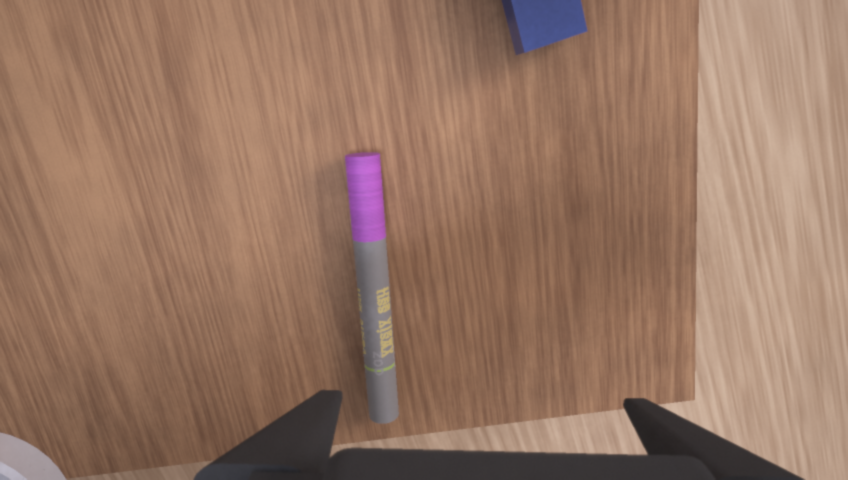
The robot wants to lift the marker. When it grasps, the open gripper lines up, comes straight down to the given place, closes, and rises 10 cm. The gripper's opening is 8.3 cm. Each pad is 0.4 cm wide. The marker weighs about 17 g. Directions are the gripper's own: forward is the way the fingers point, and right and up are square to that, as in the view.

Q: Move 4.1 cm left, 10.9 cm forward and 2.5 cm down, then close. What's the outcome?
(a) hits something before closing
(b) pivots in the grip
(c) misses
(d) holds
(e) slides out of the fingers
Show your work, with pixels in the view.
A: Open fingertips: (292, 313) and (455, 318)
Their height above the table: 0.8 cm
Way in: clear.
The fingers overlap it by 0.8 cm from their tips.
Width at the pads: 1.5 cm
Once gripped, the pads press on it about 5° from head-on.
Weight: about 17 g
Center of mass: (374, 293), 1.2 cm horizontally from the middle of where it's gripped
The pads can hold that.
Answer: d

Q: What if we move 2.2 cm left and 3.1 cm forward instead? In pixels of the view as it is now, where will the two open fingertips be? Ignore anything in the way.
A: (292, 342) and (528, 348)

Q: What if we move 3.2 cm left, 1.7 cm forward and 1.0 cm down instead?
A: (251, 388) and (502, 395)
